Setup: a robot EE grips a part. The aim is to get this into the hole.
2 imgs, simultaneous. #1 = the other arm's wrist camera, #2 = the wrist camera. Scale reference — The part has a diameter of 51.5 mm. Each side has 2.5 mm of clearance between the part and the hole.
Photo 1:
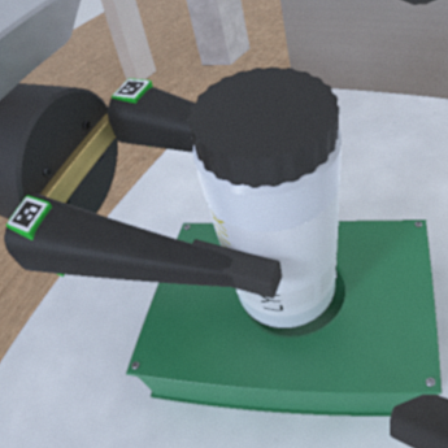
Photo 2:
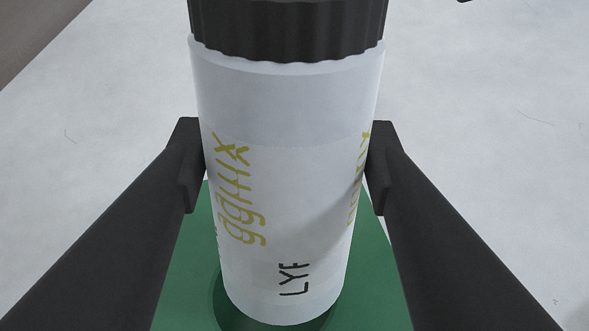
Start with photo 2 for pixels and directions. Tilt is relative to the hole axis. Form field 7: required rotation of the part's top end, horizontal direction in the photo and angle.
Left, 7.7°
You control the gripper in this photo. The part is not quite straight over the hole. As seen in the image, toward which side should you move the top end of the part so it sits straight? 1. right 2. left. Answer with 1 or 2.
2
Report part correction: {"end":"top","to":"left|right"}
{"end":"top","to":"left"}
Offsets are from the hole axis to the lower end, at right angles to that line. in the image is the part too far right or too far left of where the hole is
too far right
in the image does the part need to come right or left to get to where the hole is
left
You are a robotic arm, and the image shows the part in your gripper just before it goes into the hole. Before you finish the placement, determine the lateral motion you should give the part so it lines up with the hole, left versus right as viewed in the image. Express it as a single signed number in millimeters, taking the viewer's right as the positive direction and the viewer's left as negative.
-6.5 mm
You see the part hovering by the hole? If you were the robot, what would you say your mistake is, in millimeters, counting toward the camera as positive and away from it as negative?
+1.9 mm
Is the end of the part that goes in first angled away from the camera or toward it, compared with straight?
toward
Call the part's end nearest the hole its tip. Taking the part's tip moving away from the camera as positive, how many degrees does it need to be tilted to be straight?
6.7°
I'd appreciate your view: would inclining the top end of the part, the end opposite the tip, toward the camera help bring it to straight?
Yes
